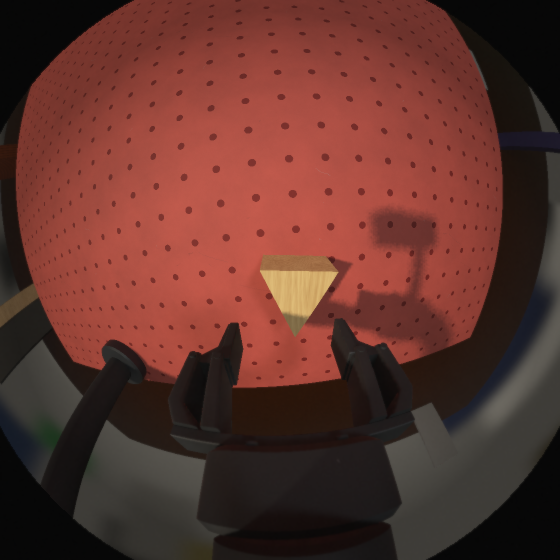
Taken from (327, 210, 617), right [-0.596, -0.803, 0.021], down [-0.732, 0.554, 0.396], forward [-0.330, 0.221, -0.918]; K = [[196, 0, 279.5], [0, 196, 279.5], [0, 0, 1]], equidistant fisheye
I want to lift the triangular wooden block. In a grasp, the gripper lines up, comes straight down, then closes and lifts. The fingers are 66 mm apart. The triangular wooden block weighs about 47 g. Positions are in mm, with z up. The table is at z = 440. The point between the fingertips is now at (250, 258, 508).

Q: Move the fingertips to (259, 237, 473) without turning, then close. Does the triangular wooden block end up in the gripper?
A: Yes

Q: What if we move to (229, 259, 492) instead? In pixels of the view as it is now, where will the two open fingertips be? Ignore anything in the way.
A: (260, 340) and (338, 336)

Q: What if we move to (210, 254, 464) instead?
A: (277, 331) and (342, 327)

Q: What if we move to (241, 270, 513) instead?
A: (236, 355) and (325, 352)

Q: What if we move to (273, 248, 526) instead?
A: (222, 324) and (335, 320)

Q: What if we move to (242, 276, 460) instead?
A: (240, 318) and (308, 316)

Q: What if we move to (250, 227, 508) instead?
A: (275, 315) and (368, 309)

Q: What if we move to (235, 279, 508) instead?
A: (235, 359) and (318, 357)

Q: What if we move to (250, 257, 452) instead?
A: (250, 298) and (318, 296)
